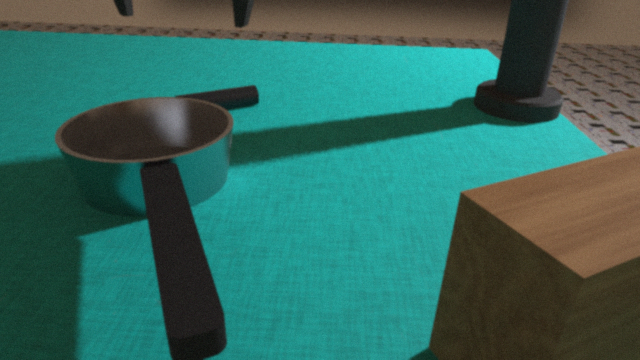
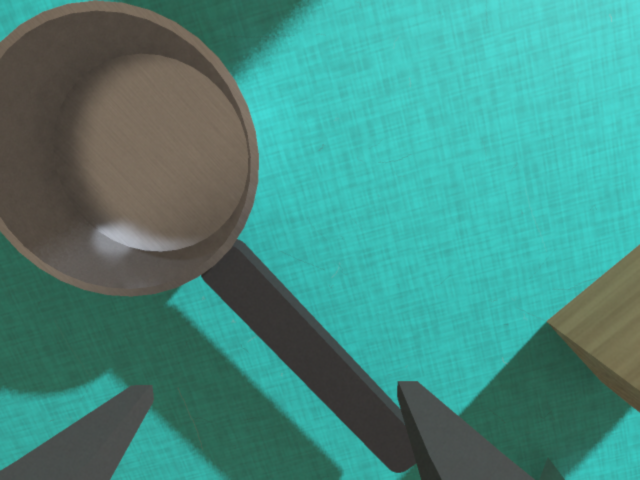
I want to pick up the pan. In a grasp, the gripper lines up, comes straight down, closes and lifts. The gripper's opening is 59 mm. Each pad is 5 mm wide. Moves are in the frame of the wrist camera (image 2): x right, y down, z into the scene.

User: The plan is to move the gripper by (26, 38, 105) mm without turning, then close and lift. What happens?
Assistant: It swings in the fingers, since they grip too far from its center of mass.

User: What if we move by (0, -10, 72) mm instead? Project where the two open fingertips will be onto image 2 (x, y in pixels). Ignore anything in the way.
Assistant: (223, 303) and (364, 301)

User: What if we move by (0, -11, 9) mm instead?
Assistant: (168, 336) and (392, 333)
